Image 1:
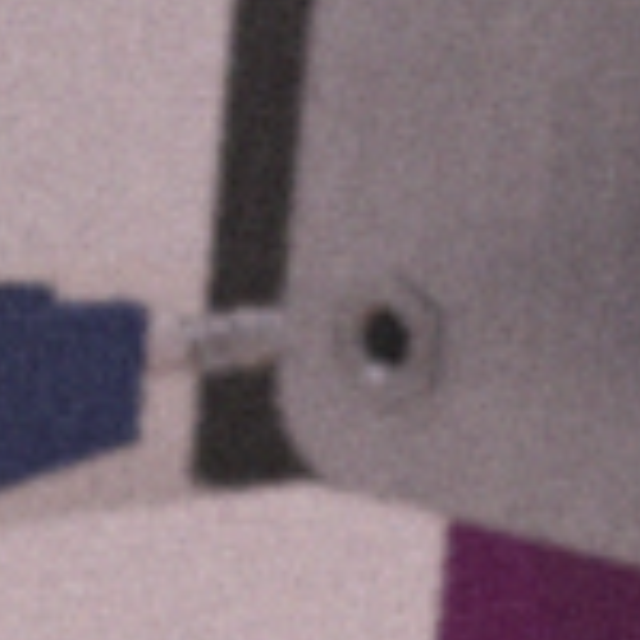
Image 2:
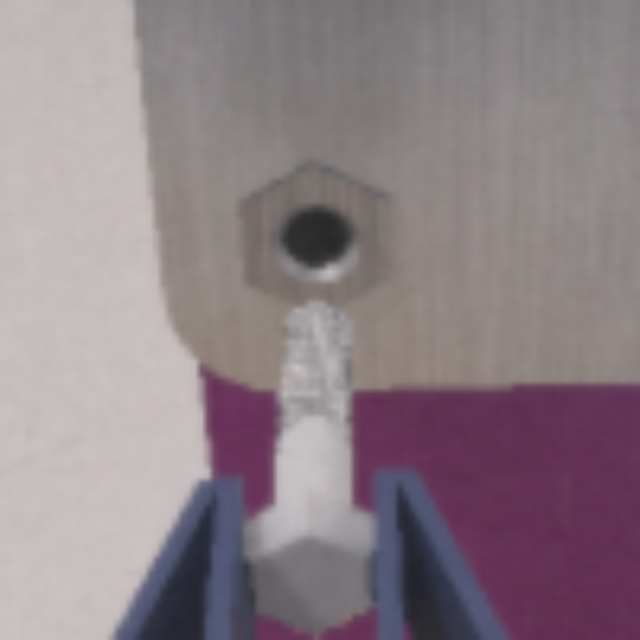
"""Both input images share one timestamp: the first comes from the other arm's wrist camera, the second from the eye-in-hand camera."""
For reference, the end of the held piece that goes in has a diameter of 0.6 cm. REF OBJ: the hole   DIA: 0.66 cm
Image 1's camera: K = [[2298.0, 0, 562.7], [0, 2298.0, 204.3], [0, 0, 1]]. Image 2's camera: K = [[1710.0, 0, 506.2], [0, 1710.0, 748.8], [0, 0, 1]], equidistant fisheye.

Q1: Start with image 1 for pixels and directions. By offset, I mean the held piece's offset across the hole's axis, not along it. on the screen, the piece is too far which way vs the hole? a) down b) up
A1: b

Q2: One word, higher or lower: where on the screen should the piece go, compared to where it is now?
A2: lower

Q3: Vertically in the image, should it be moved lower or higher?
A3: Lower
